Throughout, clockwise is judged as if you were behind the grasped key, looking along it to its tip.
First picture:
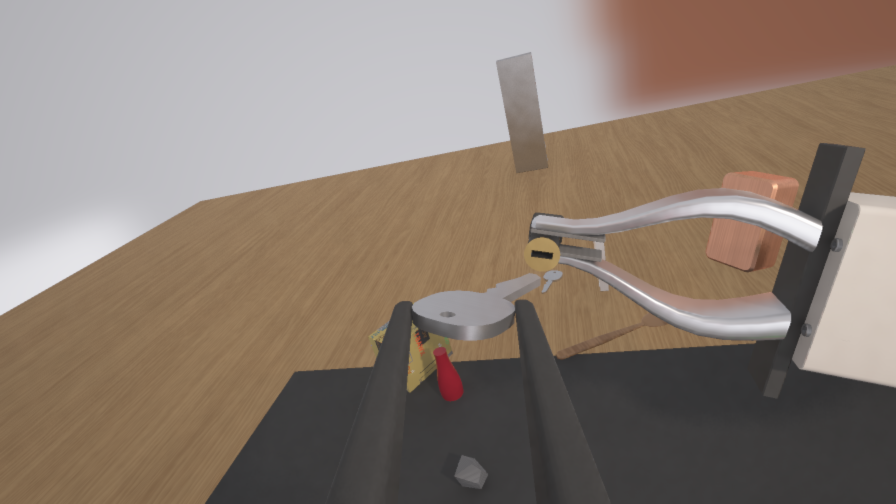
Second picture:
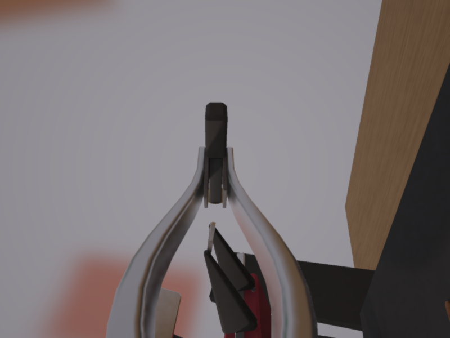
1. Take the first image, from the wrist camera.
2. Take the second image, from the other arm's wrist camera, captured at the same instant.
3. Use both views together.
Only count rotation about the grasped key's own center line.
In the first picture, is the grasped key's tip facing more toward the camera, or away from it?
away
